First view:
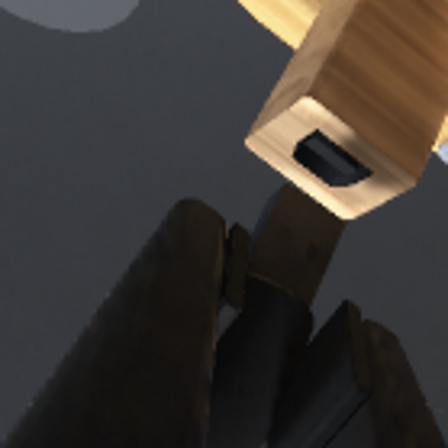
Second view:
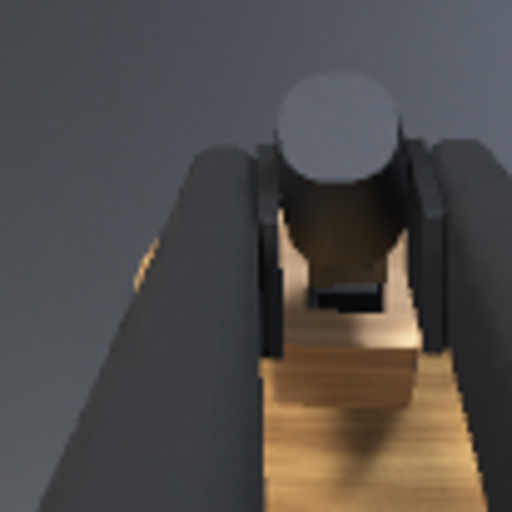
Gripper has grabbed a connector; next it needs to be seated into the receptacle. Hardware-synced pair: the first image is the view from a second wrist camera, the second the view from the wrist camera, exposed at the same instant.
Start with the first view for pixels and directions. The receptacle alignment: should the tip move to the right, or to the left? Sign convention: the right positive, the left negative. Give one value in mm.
0.0

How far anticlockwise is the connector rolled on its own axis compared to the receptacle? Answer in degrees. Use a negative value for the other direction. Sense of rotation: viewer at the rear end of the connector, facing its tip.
4.8

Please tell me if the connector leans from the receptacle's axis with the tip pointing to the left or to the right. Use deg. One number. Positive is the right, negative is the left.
-2.3

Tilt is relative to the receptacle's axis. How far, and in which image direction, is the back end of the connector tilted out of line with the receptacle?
2.3° to the right
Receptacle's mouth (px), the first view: (328, 162)
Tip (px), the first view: (302, 212)
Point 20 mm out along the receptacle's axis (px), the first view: (254, 305)
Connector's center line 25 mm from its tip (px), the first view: (212, 408)
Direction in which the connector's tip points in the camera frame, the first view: [0.36, -0.76, 0.54]
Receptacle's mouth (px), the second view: (346, 278)
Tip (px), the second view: (347, 254)
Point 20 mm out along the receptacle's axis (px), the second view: (349, 208)
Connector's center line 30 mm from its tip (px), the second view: (339, 137)
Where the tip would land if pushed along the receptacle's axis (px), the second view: (346, 278)
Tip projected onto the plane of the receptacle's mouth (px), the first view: (328, 162)
